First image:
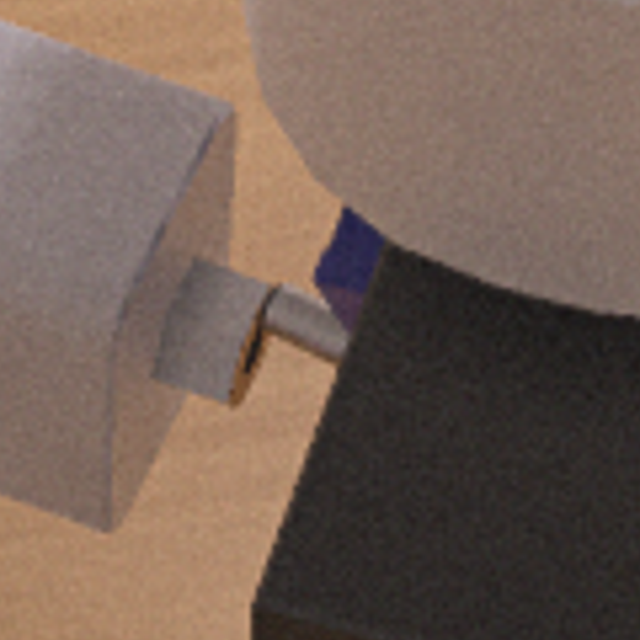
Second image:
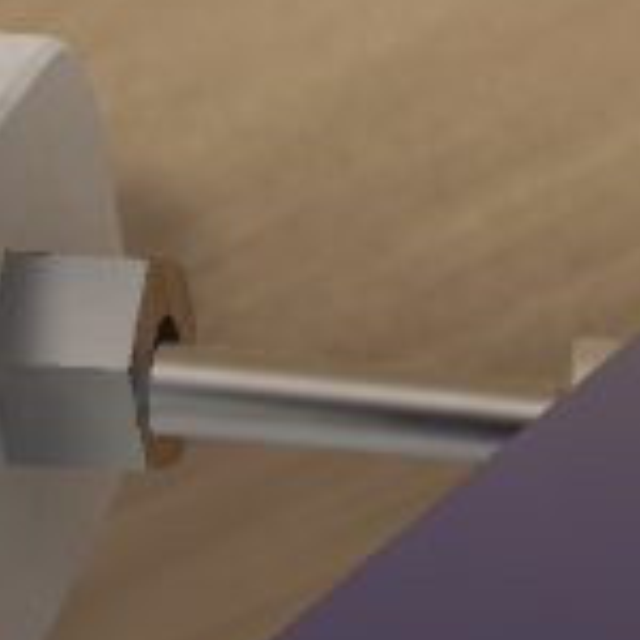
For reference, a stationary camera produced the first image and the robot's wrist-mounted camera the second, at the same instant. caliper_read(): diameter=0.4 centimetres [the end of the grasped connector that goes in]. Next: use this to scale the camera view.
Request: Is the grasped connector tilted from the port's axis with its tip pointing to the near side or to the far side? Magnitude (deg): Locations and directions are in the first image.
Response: 0°
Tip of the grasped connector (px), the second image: (143, 387)
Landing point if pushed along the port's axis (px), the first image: (264, 300)

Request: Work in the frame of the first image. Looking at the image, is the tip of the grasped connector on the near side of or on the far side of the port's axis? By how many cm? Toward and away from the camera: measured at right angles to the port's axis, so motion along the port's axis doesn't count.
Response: Near side, 0.27 cm

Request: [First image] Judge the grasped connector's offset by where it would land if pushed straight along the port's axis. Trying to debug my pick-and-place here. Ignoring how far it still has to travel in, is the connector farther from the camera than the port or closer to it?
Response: Closer
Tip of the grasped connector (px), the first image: (268, 302)
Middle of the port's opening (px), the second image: (166, 364)
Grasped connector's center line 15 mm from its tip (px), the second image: (498, 422)
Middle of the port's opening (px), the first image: (254, 347)
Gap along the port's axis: 0.03 cm
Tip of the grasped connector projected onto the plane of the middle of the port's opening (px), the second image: (136, 386)
